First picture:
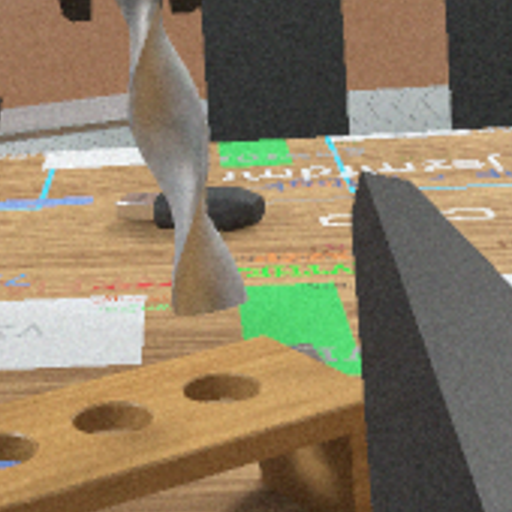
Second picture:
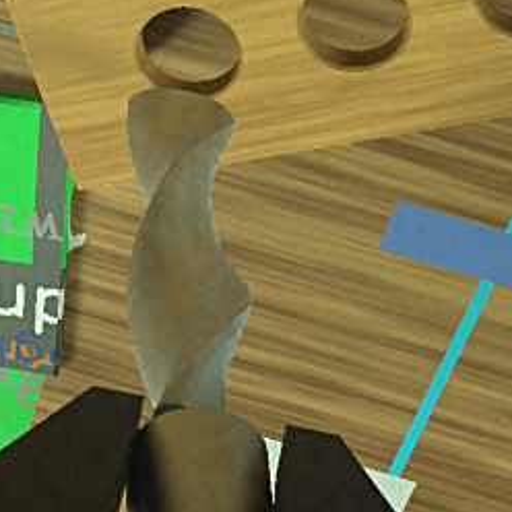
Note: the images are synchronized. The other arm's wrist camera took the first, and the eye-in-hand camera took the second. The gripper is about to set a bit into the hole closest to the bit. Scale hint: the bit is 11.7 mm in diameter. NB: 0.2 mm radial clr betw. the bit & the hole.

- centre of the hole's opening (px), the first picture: (221, 387)
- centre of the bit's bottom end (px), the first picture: (211, 307)
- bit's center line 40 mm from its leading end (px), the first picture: (152, 55)
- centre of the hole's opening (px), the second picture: (187, 54)
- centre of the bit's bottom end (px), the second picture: (180, 111)
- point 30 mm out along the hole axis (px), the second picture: (148, 203)
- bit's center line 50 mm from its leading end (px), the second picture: (196, 441)
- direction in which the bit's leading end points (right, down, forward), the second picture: [0.02, -0.59, 0.81]
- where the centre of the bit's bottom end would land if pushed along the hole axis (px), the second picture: (196, 51)
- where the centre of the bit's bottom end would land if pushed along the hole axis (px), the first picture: (216, 389)

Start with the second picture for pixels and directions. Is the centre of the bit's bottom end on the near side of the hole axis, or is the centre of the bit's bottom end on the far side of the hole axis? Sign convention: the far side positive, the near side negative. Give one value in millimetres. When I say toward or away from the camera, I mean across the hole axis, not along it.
-0.7

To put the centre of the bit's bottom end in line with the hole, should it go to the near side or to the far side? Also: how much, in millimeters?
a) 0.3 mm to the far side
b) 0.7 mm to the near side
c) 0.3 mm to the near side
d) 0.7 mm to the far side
d

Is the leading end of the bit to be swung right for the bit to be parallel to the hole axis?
yes

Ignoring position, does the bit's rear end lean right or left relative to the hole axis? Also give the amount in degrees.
right, 9°
